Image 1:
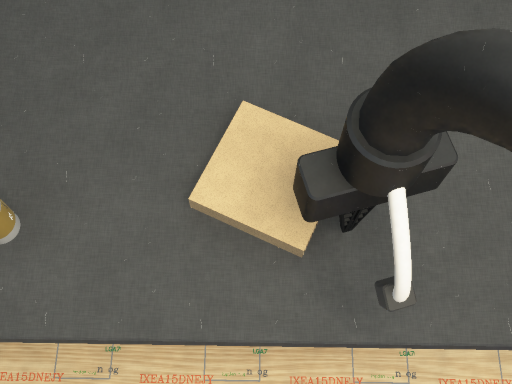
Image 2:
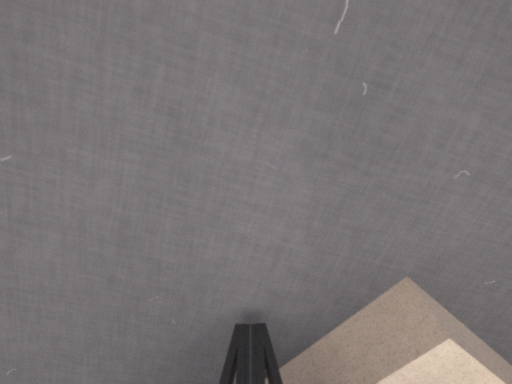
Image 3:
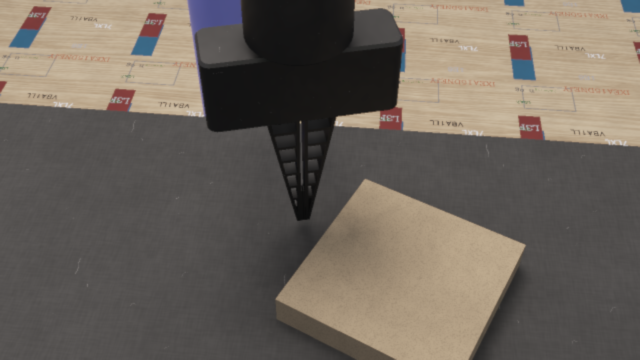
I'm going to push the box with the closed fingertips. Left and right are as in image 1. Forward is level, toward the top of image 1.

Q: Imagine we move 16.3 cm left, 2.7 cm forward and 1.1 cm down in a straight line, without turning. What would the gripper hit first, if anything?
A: The box
